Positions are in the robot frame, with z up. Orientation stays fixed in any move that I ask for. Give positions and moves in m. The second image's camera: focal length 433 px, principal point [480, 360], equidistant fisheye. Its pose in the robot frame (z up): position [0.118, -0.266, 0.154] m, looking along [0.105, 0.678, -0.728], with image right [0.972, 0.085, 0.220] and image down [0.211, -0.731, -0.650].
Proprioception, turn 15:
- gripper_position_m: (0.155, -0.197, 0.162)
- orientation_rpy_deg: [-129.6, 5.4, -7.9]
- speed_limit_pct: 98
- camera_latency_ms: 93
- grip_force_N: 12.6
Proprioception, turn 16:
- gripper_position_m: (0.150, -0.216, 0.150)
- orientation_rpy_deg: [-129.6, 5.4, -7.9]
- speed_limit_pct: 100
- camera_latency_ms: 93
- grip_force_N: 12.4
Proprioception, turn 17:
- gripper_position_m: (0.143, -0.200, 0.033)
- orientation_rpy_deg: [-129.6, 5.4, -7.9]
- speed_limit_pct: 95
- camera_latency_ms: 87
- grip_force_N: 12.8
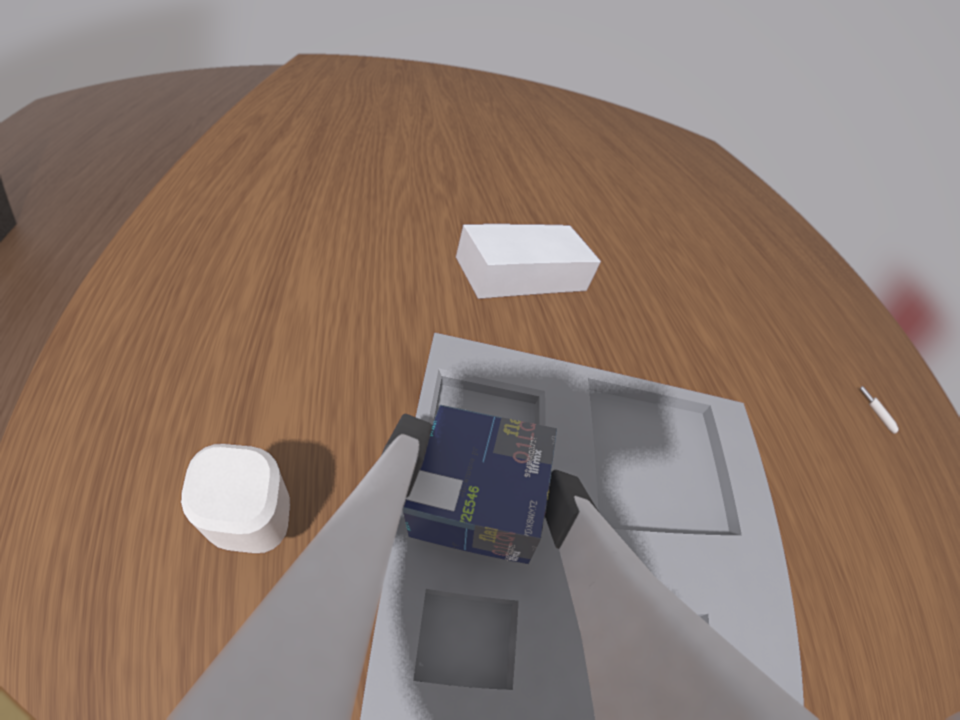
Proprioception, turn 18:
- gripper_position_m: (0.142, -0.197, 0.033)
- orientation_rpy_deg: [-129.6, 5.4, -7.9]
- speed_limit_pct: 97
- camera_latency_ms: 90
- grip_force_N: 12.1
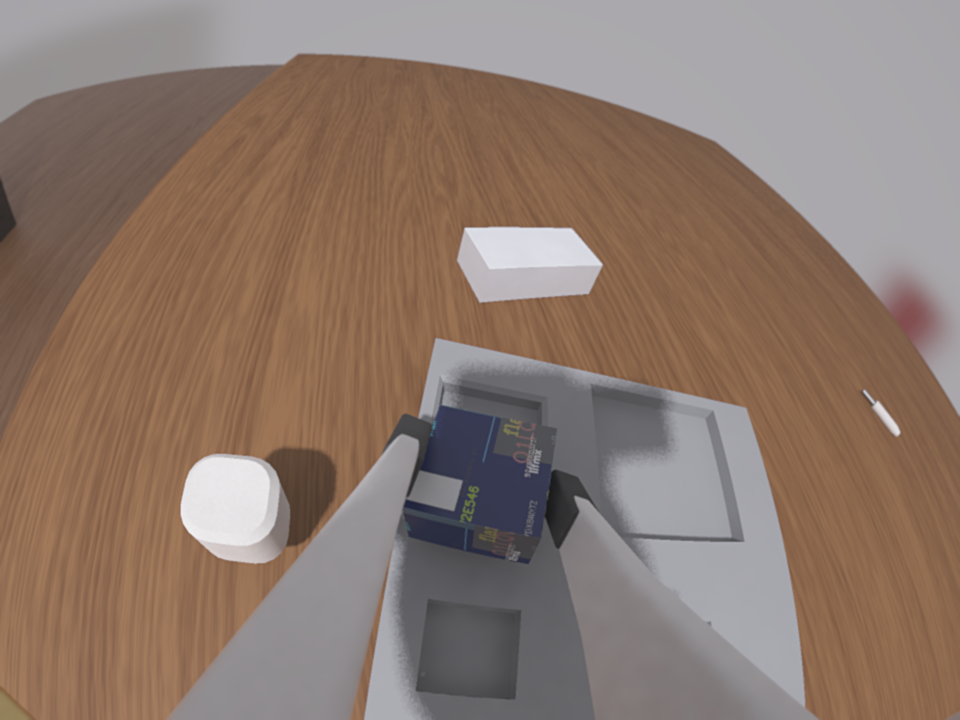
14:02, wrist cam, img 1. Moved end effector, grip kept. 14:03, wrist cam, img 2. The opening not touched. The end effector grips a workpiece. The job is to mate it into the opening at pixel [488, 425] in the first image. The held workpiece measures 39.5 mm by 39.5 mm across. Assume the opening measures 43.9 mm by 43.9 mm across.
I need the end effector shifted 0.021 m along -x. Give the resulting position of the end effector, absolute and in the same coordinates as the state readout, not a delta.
(0.121, -0.197, 0.033)

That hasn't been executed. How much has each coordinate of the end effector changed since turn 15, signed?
(-0.013, 0.000, -0.129)
